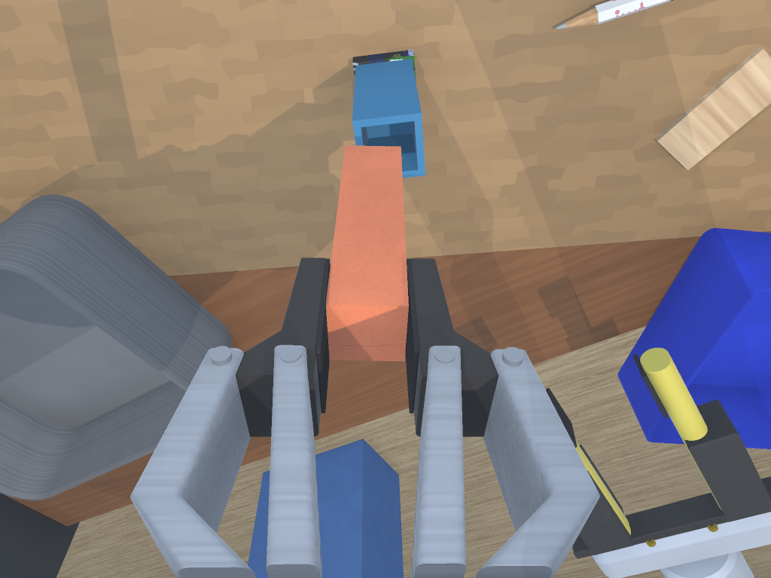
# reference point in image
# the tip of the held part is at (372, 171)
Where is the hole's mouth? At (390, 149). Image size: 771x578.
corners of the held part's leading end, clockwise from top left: (345, 145), (401, 146), (398, 195), (346, 194)
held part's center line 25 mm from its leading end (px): (371, 205)
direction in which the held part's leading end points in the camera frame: [0.01, -0.66, 0.75]
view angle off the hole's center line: 25.6°
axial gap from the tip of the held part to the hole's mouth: 15.6 mm
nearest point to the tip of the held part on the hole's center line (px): (391, 167)
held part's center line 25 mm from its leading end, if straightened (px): (373, 204)
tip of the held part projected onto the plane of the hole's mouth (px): (372, 152)
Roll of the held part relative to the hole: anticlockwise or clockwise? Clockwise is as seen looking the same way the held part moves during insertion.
clockwise
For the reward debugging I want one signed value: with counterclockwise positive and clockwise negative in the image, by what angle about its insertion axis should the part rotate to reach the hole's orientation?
7.5°
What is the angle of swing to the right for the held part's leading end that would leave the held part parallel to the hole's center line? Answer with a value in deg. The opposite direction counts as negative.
-1.2
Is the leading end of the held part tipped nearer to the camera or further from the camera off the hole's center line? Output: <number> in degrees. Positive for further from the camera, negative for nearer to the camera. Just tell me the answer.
-0.8
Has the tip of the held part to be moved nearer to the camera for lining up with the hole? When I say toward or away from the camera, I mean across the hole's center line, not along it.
yes
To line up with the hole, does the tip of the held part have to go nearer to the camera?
yes
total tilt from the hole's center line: 1.4°
